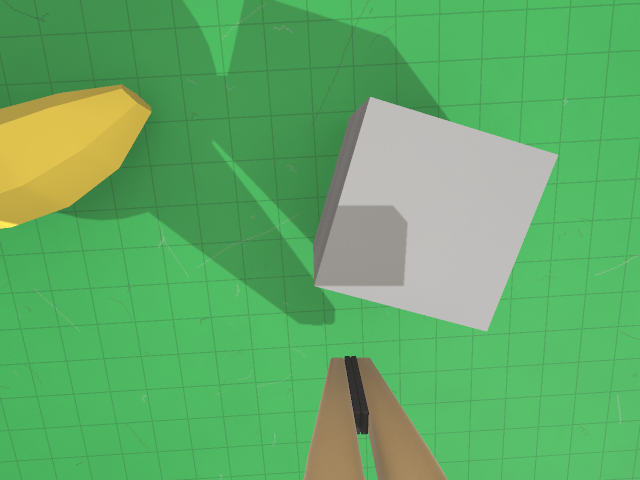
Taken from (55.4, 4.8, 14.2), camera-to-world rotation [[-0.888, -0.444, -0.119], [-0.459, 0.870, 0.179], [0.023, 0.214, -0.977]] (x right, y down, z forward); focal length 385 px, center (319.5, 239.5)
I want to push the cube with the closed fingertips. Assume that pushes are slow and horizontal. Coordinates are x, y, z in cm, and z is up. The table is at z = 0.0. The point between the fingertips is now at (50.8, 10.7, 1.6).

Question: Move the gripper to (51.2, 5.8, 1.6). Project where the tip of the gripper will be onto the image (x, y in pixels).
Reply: (408, 240)

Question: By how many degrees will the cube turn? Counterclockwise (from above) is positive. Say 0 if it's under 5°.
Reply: 16
